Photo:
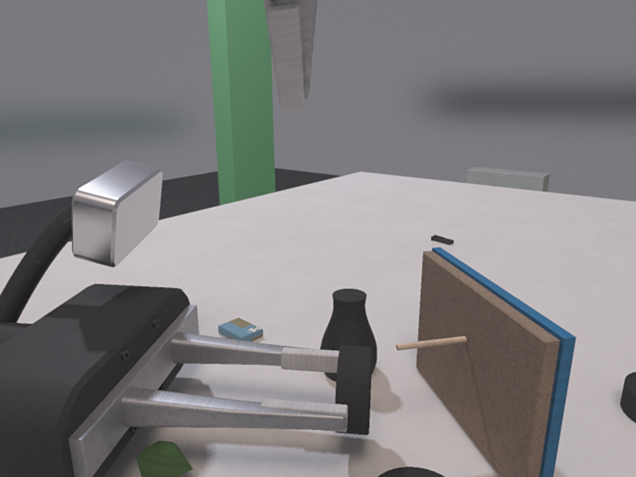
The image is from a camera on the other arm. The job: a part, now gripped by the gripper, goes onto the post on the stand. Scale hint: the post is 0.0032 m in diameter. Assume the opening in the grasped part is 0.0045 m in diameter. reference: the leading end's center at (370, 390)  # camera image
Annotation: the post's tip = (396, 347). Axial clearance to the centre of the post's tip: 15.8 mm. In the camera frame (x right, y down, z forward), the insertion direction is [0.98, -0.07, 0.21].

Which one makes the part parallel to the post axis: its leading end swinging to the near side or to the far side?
far side

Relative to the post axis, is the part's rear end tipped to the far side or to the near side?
far side
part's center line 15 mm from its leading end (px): (340, 388)
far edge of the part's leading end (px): (370, 391)
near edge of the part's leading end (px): (371, 389)
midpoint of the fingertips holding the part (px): (350, 388)
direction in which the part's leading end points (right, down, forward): [0.99, 0.04, -0.11]
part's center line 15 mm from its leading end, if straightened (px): (341, 394)
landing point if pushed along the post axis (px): (401, 386)
